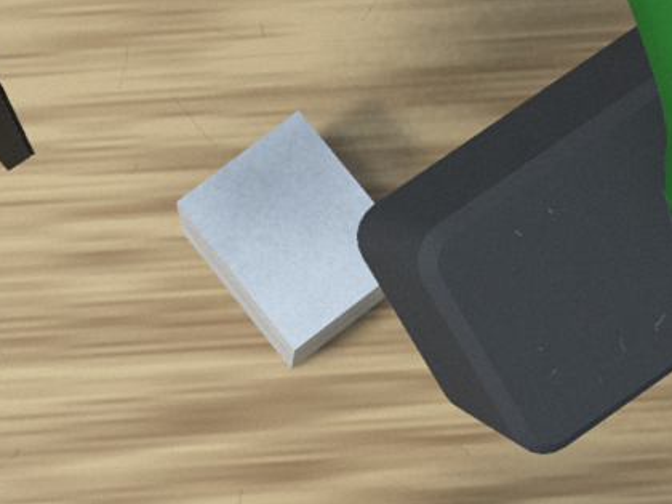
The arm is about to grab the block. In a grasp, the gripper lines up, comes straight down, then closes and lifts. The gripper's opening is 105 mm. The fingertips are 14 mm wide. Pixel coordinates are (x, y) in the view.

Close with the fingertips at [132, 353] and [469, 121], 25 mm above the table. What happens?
It's held firmly, and lifts cleanly.
